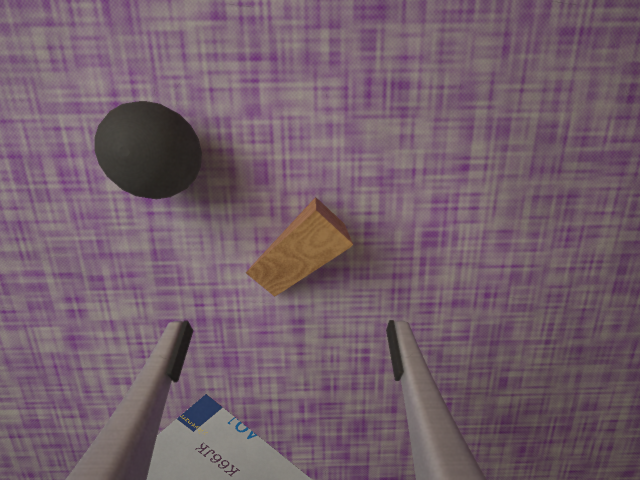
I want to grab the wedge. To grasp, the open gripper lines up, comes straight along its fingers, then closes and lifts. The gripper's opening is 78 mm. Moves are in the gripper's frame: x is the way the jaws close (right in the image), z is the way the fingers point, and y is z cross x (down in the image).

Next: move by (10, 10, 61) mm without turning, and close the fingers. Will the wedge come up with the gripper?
Yes.
